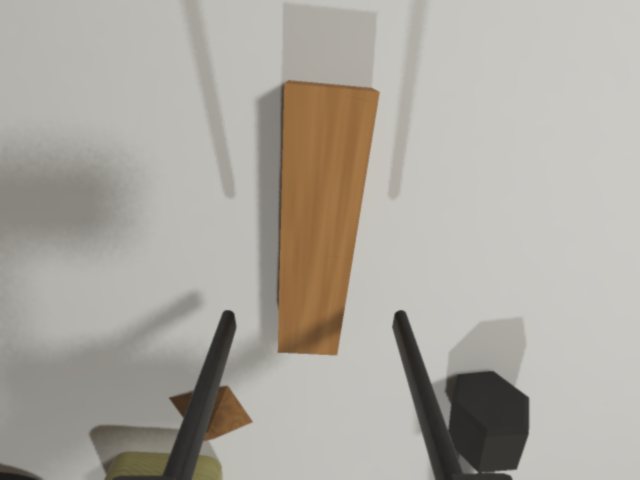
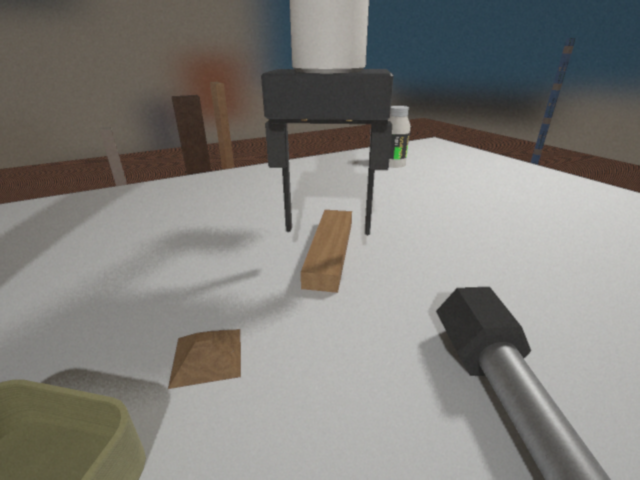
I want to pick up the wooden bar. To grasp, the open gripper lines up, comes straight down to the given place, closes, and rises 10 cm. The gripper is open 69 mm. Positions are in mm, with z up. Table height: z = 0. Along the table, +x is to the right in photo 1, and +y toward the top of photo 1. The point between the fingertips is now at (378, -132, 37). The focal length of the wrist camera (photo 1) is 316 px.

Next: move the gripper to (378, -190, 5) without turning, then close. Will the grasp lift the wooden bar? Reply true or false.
false

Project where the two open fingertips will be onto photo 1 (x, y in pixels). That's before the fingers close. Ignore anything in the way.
(261, 352) and (372, 352)

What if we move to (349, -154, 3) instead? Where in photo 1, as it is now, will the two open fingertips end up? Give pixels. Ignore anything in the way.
(204, 305) and (325, 305)

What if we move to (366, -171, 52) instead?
(213, 406) and (364, 405)

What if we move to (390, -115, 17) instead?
(266, 262) and (413, 263)
